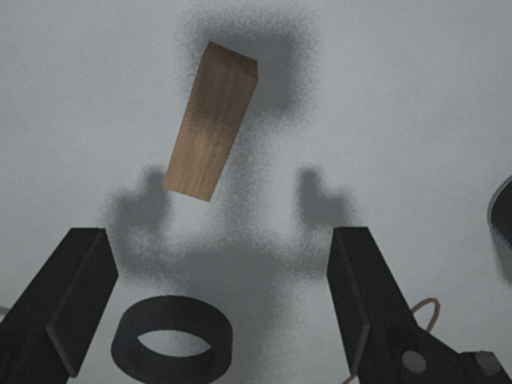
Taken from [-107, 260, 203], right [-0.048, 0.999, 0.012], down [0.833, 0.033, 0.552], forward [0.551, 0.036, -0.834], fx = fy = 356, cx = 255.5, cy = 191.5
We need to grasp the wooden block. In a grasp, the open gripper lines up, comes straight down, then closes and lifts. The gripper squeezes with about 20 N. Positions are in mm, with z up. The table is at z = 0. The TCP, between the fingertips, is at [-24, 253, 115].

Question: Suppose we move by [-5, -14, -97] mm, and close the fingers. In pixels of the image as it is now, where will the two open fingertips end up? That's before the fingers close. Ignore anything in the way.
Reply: [143, 123] and [274, 123]

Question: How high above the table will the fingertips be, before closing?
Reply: 18 mm

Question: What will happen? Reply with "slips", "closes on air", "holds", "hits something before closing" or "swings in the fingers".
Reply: holds
